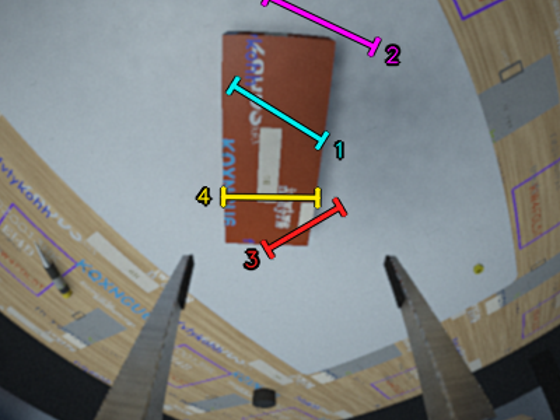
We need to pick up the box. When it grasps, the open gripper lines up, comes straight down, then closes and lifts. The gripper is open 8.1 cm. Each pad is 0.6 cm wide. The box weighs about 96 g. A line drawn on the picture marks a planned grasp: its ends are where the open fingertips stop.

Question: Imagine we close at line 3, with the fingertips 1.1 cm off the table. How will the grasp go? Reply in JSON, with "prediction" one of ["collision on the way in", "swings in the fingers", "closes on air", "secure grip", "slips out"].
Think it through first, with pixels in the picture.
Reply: Open fingertips: [267, 249] and [339, 207]
Way in: clear.
The fingers overlap it by 1.9 cm from their tips.
They meet a corner or a slope.
That's too steep for friction to hold.
Answer: {"prediction": "slips out"}
